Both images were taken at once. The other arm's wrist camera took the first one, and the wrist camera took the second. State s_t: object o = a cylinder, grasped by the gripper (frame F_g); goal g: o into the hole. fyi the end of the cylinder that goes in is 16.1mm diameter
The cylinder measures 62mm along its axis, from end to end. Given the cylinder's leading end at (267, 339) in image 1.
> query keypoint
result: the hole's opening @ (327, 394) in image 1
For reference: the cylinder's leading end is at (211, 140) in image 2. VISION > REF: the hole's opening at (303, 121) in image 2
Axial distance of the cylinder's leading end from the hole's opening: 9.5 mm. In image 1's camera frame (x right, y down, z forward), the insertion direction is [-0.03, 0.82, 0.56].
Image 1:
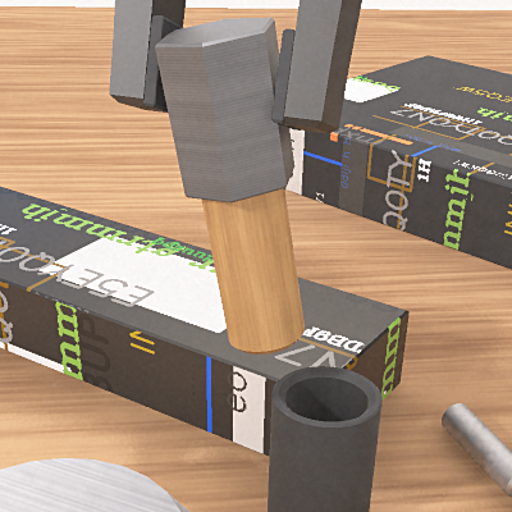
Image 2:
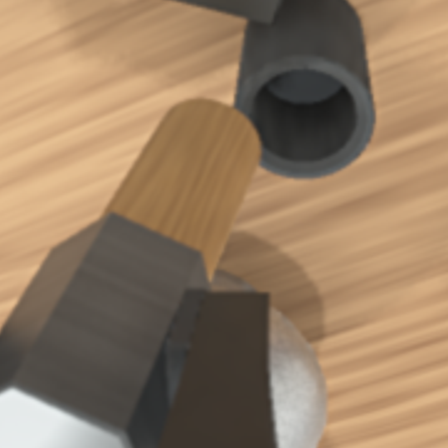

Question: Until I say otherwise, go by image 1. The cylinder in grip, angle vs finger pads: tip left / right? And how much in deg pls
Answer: 11° right
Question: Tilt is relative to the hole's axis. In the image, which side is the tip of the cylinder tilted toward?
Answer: Right
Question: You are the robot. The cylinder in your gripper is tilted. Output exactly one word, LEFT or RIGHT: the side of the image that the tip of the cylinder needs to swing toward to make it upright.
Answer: LEFT
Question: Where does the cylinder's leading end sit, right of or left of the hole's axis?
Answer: left
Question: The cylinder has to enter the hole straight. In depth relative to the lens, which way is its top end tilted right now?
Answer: Away from the lens
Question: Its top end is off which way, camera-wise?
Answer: Away from the camera.
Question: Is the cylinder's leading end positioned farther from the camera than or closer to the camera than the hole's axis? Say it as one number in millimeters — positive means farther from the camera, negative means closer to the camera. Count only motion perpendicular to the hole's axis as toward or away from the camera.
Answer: 5.2
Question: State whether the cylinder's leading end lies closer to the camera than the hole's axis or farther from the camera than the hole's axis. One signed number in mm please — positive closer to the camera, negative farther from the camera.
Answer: -5.2
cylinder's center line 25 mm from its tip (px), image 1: (248, 226)
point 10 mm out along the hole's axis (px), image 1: (330, 353)
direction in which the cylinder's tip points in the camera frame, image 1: [0.15, 0.84, 0.52]
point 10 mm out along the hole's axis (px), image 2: (303, 153)
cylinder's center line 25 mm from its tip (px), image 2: (158, 240)
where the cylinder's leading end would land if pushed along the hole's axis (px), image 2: (216, 109)
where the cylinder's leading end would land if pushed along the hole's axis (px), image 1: (266, 377)
